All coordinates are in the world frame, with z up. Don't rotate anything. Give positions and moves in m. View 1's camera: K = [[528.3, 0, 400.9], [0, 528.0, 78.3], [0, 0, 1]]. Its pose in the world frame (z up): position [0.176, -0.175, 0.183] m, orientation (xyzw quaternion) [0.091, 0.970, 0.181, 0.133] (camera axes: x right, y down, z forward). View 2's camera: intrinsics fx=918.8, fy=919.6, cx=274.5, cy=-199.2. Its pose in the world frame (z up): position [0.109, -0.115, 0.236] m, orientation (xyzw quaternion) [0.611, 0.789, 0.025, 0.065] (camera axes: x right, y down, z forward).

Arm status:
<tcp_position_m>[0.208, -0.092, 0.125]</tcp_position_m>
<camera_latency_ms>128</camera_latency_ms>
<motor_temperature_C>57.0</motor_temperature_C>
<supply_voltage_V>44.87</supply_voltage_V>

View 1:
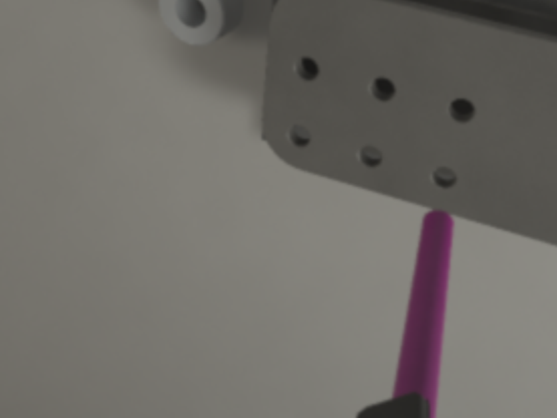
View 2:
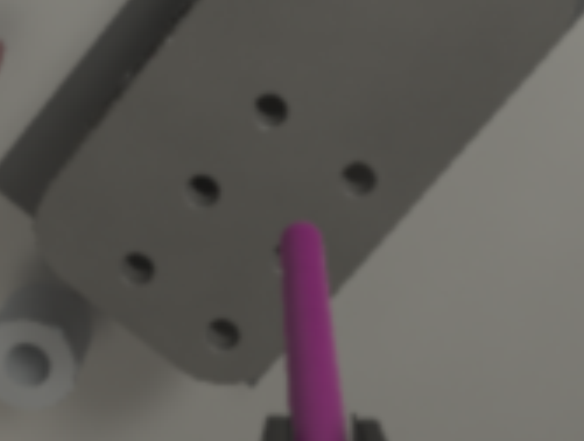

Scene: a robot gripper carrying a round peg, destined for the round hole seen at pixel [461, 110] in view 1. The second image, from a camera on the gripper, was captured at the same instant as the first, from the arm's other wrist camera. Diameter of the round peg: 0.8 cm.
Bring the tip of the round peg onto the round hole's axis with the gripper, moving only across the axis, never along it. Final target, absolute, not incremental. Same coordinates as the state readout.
[0.206, -0.102, 0.125]

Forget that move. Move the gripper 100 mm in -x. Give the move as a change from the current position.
[-0.100, 0.000, 0.000]
